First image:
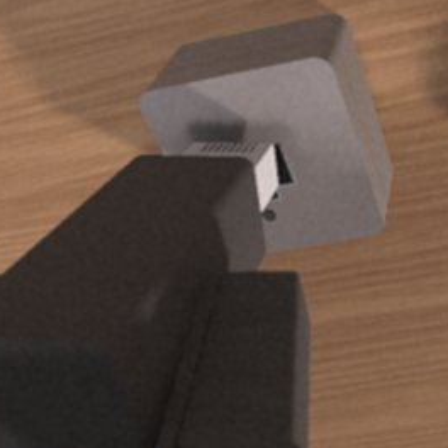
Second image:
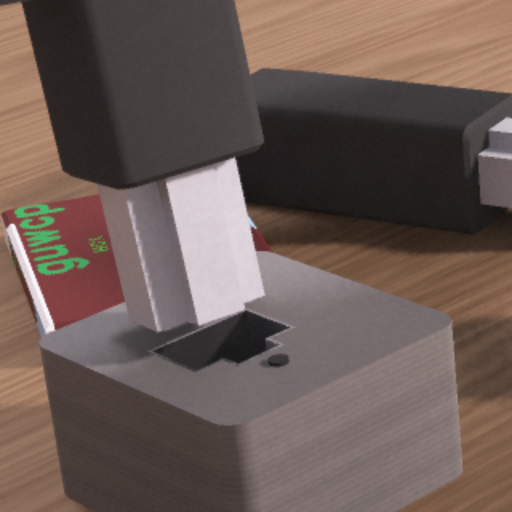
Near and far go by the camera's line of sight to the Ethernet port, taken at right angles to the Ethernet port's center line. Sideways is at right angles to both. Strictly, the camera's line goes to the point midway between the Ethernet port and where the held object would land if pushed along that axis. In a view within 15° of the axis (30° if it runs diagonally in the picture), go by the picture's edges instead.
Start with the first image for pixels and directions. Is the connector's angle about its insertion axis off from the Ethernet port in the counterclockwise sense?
No.

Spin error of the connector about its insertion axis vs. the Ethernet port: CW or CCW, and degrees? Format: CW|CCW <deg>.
CW 11.8

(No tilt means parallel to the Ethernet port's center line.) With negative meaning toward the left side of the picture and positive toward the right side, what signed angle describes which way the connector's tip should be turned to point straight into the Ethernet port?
-5.8°

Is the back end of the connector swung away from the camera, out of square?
No

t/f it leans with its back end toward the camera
true

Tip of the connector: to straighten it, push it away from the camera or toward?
Toward

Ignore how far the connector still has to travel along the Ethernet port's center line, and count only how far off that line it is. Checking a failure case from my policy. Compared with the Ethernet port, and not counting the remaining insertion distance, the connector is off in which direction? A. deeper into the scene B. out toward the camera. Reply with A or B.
B

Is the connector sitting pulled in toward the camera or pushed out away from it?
Pulled in toward the camera, 2 mm.

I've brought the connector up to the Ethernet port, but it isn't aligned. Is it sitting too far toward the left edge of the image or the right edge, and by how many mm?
The left edge, 2 mm

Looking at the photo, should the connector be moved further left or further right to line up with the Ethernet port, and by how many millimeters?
Further right, 2 mm

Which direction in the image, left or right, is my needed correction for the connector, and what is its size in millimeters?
Right, 2 mm
